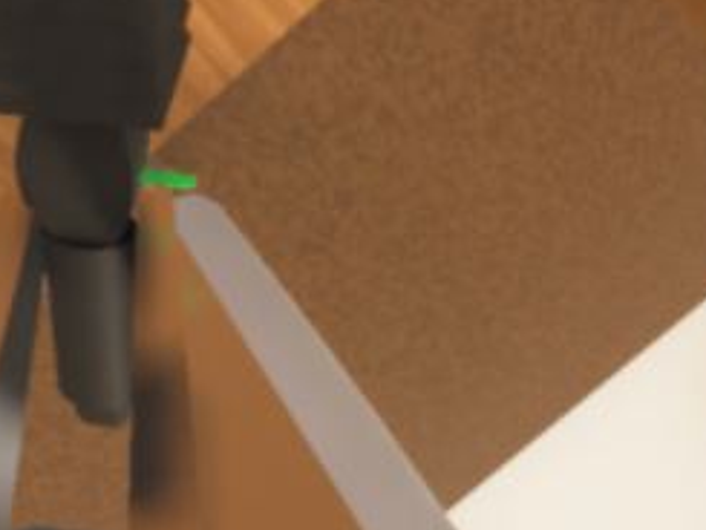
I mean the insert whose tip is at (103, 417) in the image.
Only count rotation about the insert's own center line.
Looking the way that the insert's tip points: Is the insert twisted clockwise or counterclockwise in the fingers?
clockwise
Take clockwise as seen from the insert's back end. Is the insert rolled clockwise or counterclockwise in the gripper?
clockwise
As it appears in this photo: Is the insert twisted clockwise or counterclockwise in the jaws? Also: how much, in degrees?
clockwise, 12°
